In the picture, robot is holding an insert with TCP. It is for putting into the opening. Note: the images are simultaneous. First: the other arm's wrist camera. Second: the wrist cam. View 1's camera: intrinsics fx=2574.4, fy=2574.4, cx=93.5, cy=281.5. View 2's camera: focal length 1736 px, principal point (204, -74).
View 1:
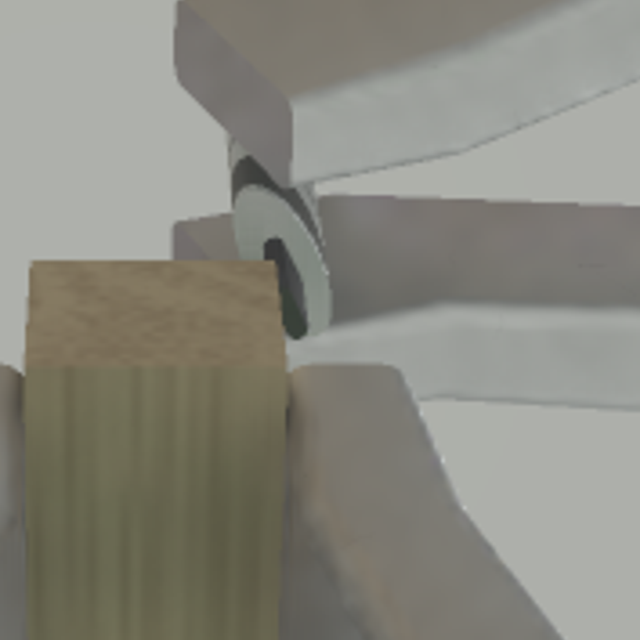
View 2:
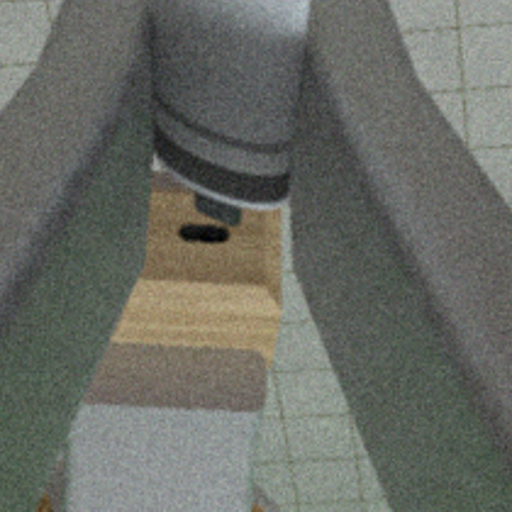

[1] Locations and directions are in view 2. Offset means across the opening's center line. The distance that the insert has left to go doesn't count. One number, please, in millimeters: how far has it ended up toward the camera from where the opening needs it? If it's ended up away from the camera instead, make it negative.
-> +11.8 mm
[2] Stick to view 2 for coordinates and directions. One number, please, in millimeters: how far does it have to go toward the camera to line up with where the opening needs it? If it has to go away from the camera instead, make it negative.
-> -11.8 mm
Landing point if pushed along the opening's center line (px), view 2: (203, 324)
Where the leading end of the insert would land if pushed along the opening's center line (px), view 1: (309, 478)
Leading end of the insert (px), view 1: (288, 313)
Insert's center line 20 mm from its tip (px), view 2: (223, 103)
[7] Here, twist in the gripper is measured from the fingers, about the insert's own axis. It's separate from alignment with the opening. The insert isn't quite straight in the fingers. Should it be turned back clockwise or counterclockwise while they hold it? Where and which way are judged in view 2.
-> It should be turned back counterclockwise, 25 degrees.
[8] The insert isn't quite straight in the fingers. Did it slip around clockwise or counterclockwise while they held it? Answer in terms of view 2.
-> It slipped around clockwise, 25 degrees.
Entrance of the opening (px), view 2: (204, 233)
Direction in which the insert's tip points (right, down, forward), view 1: [-0.01, 0.49, -0.87]
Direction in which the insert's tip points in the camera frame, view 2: [-0.02, 0.65, 0.76]
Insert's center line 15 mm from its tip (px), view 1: (278, 223)
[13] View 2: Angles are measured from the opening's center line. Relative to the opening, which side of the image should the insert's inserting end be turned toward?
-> Left
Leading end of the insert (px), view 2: (217, 212)
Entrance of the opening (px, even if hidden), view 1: (141, 474)
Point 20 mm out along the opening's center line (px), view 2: (214, 141)
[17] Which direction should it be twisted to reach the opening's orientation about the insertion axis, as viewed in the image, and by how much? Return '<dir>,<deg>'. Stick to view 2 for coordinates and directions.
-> counterclockwise,25
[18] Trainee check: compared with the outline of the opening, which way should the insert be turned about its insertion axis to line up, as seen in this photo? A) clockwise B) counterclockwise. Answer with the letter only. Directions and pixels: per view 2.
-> B
